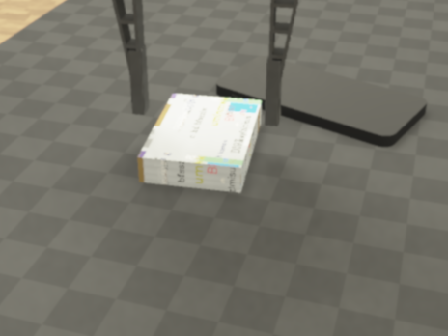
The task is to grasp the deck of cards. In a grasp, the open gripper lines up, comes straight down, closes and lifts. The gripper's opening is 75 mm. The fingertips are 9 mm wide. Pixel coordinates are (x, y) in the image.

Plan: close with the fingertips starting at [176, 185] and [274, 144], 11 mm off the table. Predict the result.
It slips out as the fingers close.
